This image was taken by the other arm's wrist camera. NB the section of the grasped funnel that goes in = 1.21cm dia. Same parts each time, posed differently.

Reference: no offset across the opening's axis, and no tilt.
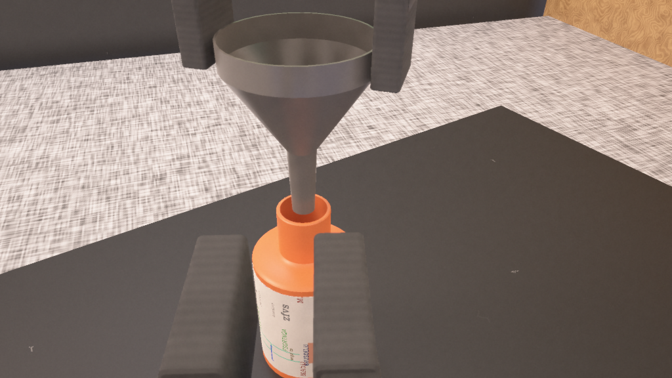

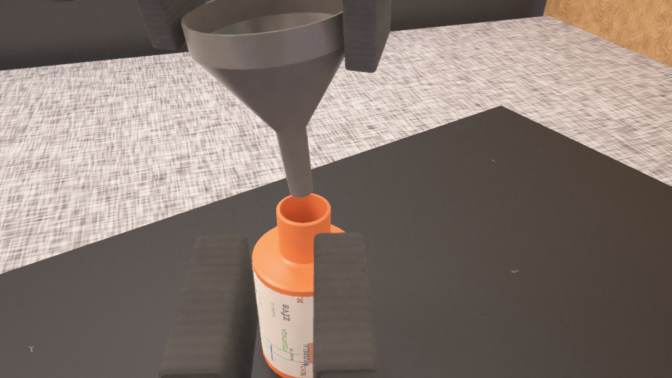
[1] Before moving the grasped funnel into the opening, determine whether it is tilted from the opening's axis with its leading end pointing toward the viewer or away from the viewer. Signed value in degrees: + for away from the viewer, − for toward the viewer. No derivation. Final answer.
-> -1
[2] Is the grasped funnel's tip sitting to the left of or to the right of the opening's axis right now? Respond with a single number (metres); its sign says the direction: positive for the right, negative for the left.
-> -0.001
